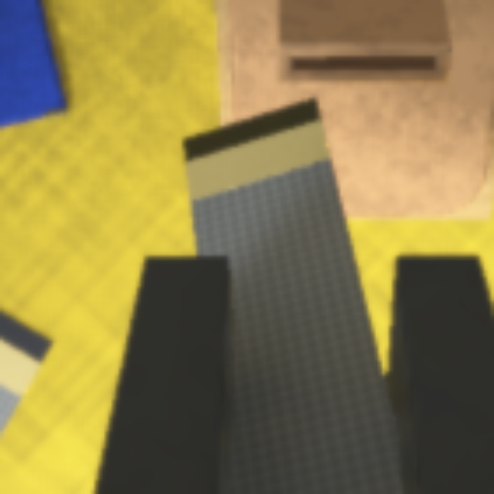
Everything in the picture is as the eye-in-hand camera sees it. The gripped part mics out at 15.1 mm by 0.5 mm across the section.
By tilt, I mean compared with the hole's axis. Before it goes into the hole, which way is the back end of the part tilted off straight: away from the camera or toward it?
The back end is tilted 5° away from the camera.
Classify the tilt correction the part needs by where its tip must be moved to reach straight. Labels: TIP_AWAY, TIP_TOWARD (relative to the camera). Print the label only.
TIP_AWAY
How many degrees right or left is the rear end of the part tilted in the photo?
7° right.
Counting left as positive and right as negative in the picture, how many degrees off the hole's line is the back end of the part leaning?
-7°
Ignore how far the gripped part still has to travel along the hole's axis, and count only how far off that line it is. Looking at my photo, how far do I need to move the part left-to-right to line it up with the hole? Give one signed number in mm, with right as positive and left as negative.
+12.9 mm
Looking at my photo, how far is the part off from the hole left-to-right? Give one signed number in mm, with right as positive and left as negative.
-12.9 mm
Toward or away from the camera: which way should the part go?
Away from the camera
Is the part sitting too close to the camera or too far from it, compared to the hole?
Too close
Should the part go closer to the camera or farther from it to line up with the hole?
Farther
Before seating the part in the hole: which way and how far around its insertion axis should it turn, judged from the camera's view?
clockwise 16°
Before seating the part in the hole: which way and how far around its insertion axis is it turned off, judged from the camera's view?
counterclockwise 16°
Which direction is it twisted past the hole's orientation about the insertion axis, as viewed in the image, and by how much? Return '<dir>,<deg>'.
counterclockwise,16
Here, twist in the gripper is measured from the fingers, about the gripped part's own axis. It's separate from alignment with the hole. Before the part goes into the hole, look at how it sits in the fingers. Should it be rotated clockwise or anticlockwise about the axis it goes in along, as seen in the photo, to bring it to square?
It should be rotated clockwise.
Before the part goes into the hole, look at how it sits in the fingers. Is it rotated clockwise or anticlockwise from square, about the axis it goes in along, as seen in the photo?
It's rotated anticlockwise from square.
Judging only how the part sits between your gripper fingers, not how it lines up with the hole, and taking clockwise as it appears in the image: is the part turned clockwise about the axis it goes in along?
No
